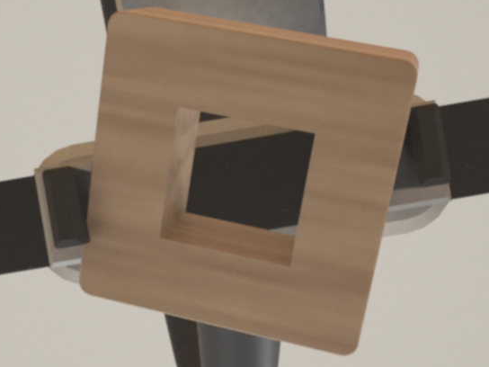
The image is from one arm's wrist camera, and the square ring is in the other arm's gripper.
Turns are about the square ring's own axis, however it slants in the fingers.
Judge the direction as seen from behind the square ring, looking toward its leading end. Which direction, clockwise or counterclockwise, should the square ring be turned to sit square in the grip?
Clockwise

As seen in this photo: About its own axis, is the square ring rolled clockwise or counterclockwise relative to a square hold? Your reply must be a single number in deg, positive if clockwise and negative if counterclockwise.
19

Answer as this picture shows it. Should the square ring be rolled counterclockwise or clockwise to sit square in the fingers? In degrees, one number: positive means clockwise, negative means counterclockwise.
-19
